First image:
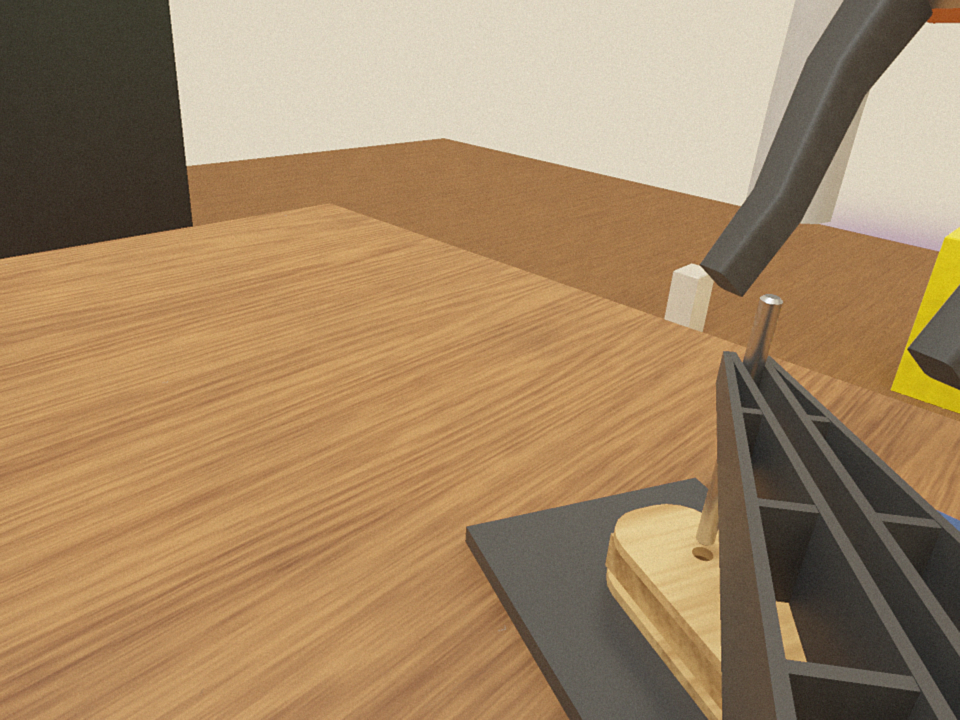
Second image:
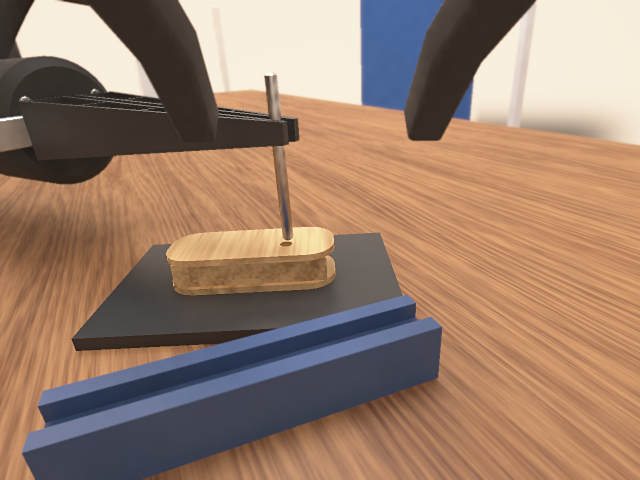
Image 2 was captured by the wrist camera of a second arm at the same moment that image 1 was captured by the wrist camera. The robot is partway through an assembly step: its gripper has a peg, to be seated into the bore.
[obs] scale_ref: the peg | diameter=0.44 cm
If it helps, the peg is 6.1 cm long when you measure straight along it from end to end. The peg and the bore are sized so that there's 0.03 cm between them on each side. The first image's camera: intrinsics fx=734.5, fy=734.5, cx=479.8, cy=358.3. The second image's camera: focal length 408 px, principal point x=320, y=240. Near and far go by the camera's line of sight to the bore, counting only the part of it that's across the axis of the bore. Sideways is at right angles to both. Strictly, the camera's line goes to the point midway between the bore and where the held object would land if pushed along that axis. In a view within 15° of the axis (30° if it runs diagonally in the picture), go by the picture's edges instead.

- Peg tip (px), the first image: x=704, y=541
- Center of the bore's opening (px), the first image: x=702, y=553
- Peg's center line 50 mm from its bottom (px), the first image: x=757, y=348
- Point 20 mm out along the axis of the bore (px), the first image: x=720, y=483
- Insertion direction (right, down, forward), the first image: [-0.07, 0.90, 0.44]
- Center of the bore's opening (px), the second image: x=286, y=243
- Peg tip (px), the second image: x=288, y=238
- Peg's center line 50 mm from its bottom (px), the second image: x=274, y=108
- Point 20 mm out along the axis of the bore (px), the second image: x=281, y=196
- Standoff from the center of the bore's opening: 3 mm
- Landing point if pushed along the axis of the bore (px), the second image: x=288, y=244
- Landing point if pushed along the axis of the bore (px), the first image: x=702, y=550
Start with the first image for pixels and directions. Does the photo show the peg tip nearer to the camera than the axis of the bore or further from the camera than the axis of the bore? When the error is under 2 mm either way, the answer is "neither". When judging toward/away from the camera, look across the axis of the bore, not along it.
neither
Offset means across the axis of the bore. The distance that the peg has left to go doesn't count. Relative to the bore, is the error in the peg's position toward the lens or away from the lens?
Away from the lens
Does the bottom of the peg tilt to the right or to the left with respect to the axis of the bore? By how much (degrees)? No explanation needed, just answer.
Left, 1.0 degrees
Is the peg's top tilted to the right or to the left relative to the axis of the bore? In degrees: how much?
Right, 1.0 degrees
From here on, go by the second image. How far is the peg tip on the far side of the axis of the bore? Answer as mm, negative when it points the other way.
-1
